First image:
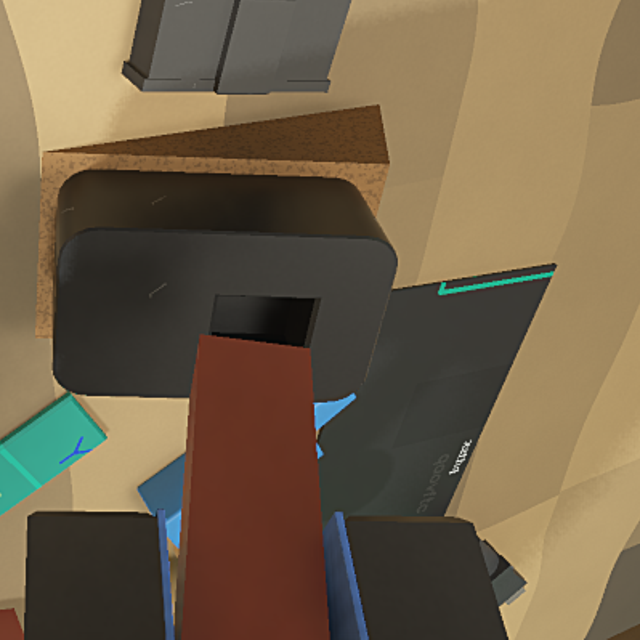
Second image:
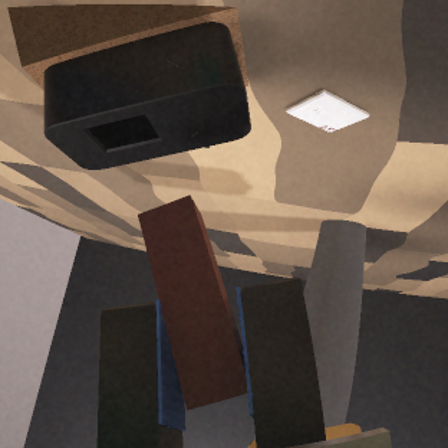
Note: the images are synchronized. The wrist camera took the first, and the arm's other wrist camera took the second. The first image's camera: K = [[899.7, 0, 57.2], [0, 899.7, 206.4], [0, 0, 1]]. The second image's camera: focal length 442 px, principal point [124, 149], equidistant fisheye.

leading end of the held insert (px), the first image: [246, 377]
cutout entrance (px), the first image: [259, 338]
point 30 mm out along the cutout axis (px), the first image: [308, 494]
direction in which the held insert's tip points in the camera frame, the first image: [0.17, -0.62, 0.77]
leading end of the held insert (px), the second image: [171, 214]
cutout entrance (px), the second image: [124, 135]
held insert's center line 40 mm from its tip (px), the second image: [216, 374]
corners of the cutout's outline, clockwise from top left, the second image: [86, 129], [144, 115], [159, 140], [107, 151]
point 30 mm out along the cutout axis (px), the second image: [137, 255]
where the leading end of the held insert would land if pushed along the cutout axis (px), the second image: [161, 143]
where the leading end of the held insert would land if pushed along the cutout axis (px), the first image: [221, 286]
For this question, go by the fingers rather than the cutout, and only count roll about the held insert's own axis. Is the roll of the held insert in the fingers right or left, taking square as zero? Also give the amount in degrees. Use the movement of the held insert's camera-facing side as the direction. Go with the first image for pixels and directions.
left, 1°
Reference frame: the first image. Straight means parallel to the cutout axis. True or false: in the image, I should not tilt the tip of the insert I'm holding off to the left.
False
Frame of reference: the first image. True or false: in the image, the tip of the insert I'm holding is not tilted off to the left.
True
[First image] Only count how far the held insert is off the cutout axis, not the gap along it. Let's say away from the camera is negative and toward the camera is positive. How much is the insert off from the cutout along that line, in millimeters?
+11.2 mm
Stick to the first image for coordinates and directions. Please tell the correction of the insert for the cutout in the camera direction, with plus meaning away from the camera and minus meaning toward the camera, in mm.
+11.2 mm
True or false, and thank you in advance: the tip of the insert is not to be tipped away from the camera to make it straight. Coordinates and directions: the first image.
False
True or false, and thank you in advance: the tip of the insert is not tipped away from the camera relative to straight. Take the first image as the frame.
True
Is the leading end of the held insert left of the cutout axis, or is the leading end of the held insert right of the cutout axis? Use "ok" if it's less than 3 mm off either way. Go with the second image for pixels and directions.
right
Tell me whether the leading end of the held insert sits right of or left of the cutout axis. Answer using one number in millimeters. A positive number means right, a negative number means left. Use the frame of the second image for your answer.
8.9
